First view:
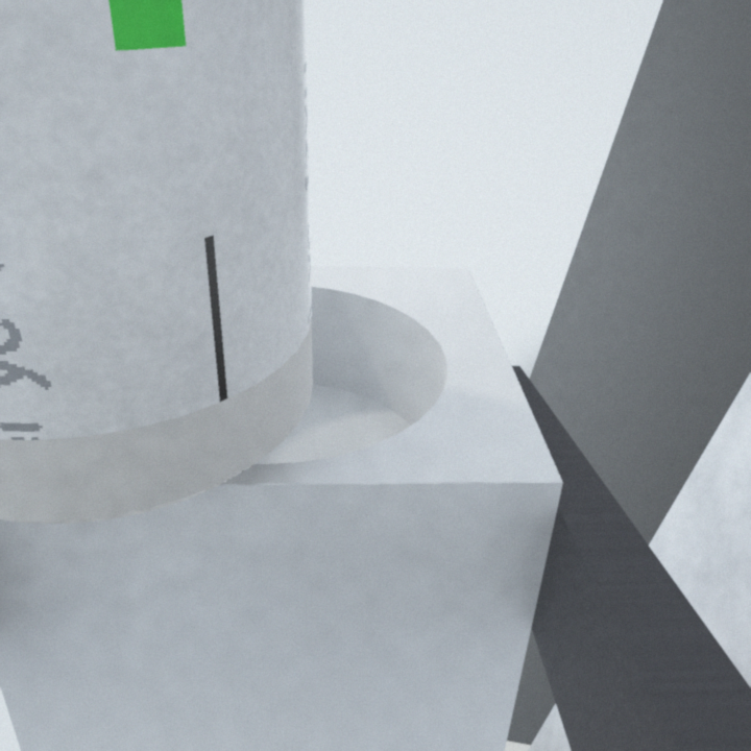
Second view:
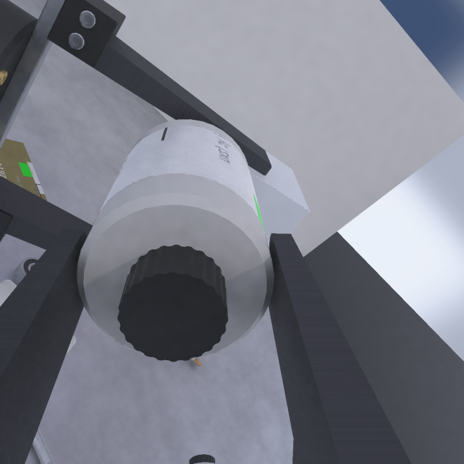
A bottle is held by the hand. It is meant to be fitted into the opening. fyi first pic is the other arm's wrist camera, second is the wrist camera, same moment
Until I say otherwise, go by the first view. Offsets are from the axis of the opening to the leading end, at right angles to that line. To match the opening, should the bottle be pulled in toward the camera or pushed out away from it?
Pushed out

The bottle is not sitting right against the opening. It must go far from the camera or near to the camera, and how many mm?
Far from the camera, by 11.8 mm.

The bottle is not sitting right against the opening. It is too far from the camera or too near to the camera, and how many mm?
Too near to the camera, by 11.8 mm.

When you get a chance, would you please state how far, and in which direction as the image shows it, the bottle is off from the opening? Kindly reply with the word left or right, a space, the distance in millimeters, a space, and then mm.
left 20.4 mm

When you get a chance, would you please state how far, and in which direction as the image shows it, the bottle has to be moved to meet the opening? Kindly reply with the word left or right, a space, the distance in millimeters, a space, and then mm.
right 20.4 mm

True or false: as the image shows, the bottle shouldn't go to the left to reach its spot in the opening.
True
